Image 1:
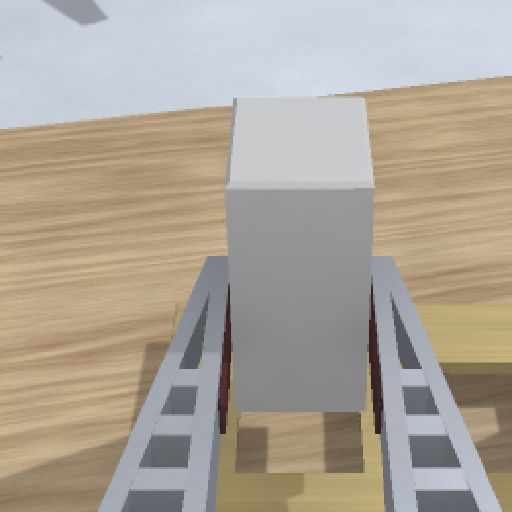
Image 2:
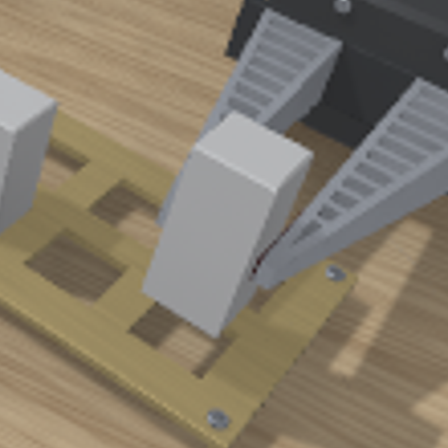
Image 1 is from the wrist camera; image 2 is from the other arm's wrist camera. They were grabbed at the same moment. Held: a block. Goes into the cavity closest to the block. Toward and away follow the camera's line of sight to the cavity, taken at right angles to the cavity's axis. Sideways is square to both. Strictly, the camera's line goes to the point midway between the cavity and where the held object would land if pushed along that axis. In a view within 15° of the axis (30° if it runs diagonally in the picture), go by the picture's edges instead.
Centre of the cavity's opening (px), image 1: [299, 414]
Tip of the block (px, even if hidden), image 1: [300, 359]
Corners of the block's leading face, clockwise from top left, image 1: [246, 313], [354, 313], [360, 410], [240, 411]
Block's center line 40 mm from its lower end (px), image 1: [299, 182]
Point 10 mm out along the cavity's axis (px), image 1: [299, 376]
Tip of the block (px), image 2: [196, 295]
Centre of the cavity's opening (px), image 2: [183, 332]
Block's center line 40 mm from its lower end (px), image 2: [243, 177]
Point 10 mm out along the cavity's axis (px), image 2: [193, 306]
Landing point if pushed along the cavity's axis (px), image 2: [182, 332]
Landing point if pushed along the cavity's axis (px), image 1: [300, 413]
